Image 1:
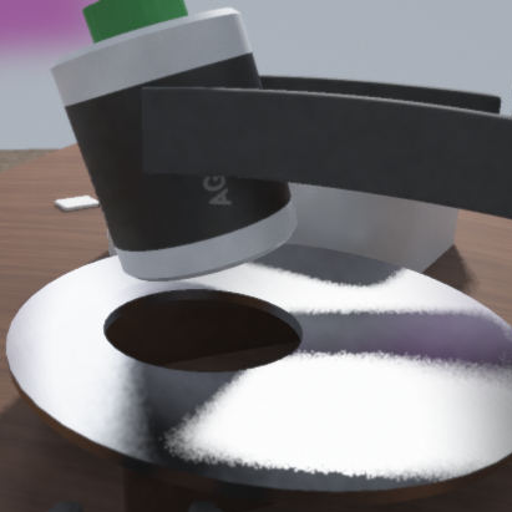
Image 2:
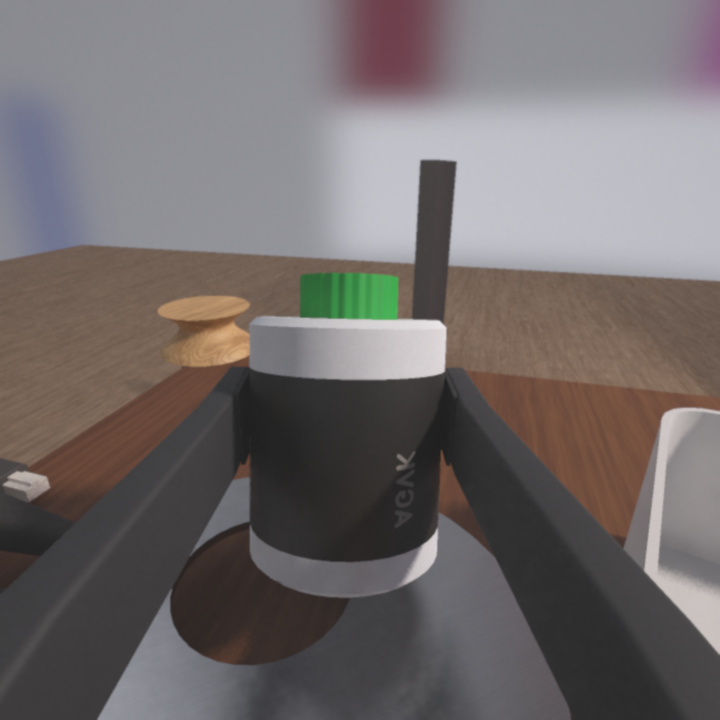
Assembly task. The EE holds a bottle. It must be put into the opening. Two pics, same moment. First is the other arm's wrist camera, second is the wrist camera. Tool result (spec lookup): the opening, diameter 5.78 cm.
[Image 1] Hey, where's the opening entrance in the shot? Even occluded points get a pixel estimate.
[203, 325]
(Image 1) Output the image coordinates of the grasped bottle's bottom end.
[210, 247]
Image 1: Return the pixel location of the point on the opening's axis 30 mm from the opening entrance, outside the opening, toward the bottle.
[205, 225]
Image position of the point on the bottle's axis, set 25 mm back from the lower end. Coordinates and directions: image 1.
[187, 172]
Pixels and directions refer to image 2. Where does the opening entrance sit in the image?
[264, 578]
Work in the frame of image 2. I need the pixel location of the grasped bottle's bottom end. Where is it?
[343, 546]
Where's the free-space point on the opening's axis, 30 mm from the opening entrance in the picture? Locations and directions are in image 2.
[257, 504]
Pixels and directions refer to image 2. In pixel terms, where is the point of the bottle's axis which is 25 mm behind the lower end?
[345, 468]
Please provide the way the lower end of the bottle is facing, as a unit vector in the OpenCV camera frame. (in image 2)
[-0.02, 0.99, 0.11]
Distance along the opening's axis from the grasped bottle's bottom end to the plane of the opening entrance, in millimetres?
15.5 mm
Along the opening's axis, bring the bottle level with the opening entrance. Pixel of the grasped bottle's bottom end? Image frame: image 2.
[344, 584]
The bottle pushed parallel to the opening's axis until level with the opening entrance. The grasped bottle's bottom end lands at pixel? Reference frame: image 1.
[209, 292]
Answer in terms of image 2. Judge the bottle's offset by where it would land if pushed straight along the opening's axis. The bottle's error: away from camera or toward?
Toward the camera.
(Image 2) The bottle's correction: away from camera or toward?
Away from the camera.
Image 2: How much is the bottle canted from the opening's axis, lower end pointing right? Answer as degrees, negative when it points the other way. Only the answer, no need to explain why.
-3
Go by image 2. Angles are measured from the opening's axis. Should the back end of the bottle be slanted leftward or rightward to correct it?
It should be slanted leftward.
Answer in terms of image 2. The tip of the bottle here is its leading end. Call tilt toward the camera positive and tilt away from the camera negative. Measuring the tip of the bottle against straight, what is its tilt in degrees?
+17°
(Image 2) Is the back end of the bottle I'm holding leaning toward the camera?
No.
